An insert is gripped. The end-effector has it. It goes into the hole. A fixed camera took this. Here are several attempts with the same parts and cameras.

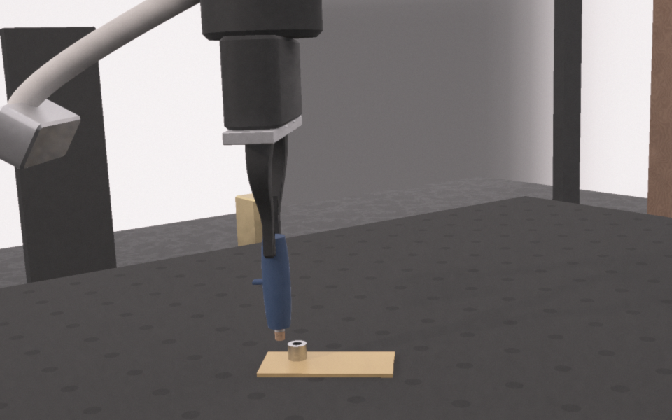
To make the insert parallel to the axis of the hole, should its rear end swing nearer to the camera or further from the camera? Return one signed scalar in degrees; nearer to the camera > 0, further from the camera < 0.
-1
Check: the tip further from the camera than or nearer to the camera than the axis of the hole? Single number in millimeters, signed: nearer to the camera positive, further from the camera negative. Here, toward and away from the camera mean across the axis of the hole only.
+6.0
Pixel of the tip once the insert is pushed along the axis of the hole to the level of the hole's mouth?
(280, 348)

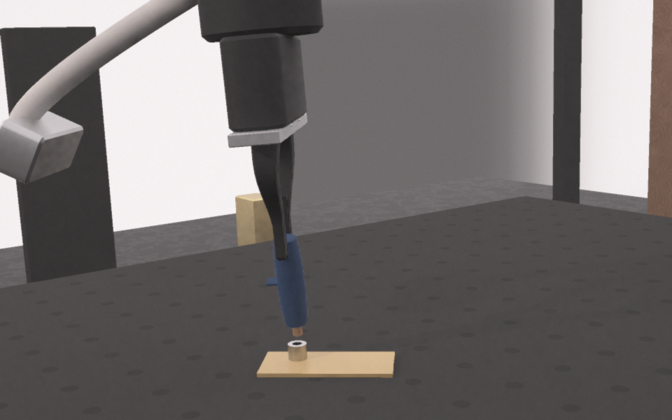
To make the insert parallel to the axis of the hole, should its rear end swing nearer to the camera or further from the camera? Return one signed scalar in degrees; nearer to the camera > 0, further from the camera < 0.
-11
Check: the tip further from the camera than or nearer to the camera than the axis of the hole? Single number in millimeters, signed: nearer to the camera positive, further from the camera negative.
+3.8
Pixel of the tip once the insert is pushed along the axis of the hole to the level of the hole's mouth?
(298, 345)

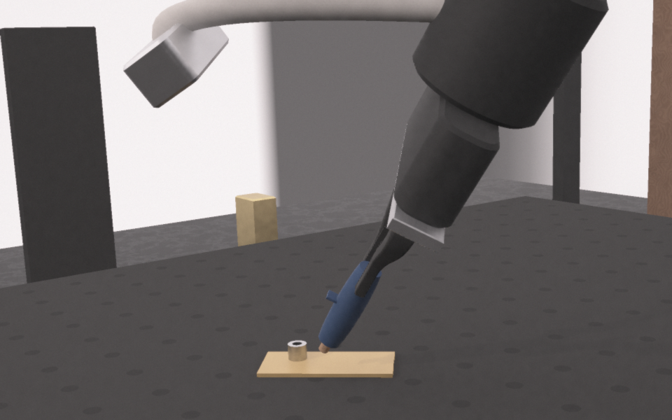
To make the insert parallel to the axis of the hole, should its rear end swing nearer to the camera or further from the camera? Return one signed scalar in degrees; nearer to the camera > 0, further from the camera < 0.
-22
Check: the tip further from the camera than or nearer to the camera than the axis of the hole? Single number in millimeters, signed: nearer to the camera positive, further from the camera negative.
+20.5
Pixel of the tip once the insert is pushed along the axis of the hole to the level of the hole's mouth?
(323, 355)

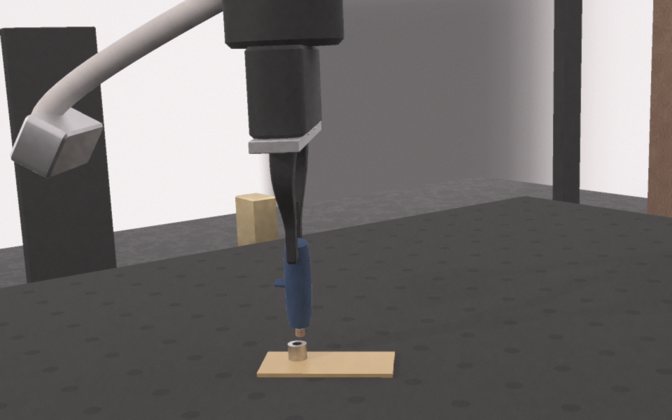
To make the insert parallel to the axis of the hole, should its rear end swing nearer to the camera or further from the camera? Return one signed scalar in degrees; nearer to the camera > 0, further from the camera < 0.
-13
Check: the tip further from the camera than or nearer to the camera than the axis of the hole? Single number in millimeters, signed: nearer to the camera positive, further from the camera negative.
-9.6
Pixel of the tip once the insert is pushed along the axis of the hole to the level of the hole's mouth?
(300, 337)

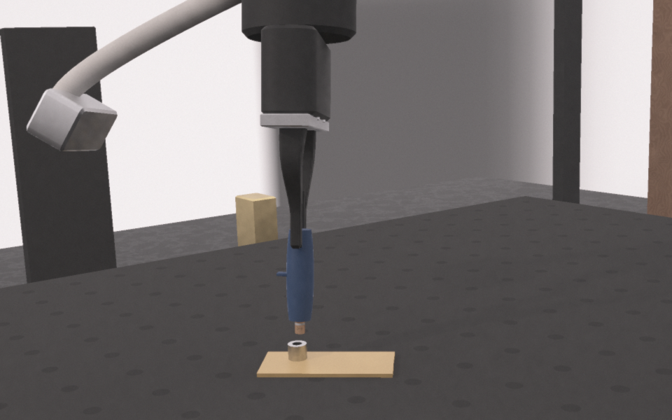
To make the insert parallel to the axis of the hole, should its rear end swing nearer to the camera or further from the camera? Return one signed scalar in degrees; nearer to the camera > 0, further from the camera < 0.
+6
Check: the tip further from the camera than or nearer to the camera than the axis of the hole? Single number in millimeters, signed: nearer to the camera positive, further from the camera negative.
+0.1
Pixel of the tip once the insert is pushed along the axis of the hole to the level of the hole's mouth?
(300, 343)

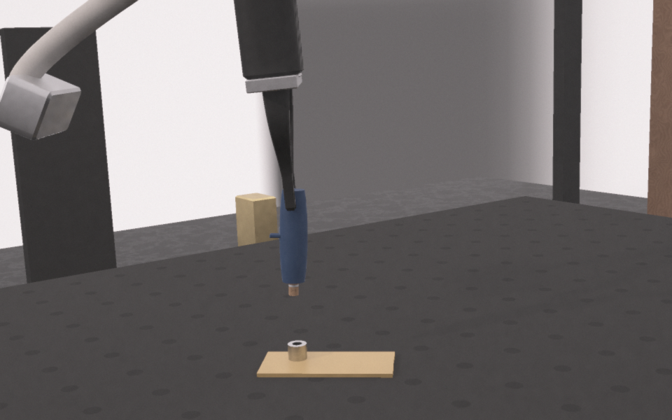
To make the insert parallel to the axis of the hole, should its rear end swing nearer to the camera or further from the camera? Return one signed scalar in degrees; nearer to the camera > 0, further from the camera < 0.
+2
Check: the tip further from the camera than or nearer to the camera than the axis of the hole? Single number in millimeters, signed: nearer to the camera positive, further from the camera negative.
+3.0
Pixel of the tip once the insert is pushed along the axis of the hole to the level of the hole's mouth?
(296, 345)

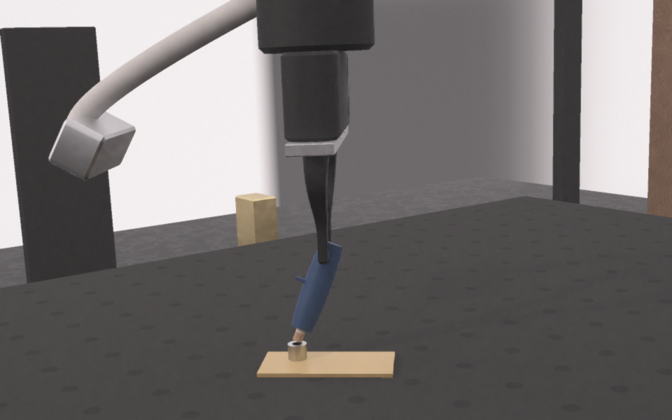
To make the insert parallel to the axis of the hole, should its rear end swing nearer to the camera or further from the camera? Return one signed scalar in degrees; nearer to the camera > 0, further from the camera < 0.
+8
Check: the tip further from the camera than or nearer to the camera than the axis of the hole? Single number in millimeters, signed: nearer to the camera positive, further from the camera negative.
-1.2
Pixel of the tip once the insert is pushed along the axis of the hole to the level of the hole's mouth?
(297, 342)

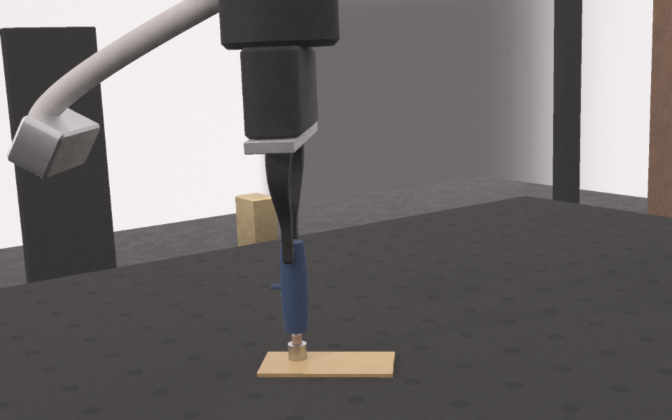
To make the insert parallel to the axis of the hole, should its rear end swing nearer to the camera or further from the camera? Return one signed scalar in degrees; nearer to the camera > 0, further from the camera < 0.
0
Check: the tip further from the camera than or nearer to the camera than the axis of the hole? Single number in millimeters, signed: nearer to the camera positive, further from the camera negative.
0.0
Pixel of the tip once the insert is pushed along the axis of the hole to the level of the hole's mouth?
(297, 343)
